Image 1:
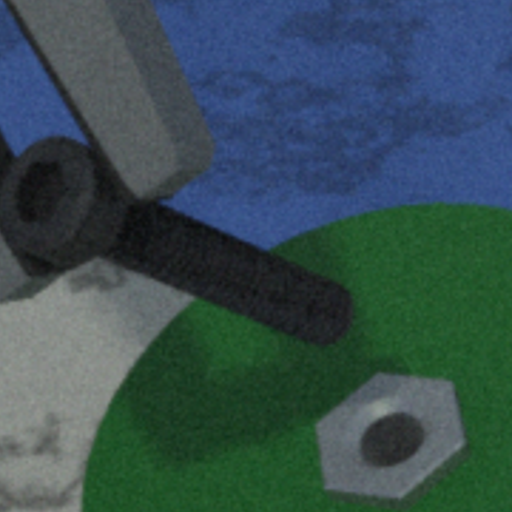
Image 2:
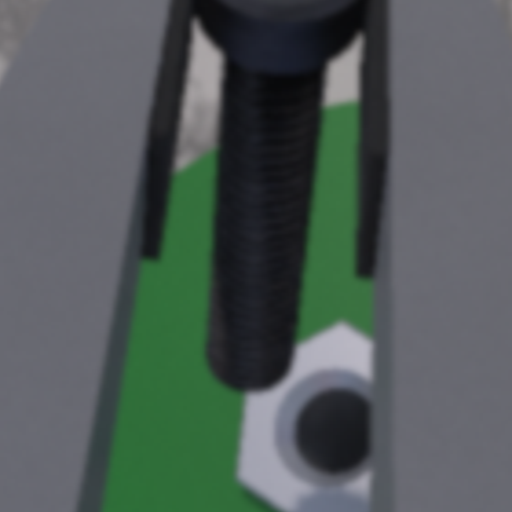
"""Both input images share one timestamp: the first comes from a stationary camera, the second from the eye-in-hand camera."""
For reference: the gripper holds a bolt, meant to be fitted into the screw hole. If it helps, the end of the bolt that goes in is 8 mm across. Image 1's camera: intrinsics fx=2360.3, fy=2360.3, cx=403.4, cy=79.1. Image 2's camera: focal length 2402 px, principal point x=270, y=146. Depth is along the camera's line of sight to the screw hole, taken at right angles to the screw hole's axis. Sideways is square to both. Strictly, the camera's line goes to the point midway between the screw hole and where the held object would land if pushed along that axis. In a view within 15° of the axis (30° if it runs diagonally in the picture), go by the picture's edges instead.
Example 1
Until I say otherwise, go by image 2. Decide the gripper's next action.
Tilt the bolt's tail end 21° left and 18° toward the bottom of the picture, pivoting on its tip. Shift the bolt 1 mm toward the bottom of the picture. Then push it straight in.
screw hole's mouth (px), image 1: x=387, y=432
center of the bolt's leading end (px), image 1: x=328, y=315
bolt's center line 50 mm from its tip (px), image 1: x=57, y=199
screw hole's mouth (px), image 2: x=330, y=427
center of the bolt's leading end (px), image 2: x=249, y=357
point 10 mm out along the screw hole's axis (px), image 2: x=298, y=403
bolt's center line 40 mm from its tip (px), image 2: x=275, y=63
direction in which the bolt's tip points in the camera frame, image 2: [-0.05, 0.61, 0.79]
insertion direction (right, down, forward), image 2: [0.32, 0.32, 0.89]
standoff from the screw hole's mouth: 23 mm
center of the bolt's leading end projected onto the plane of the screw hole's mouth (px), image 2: x=331, y=416
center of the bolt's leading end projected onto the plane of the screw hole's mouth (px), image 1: x=389, y=437
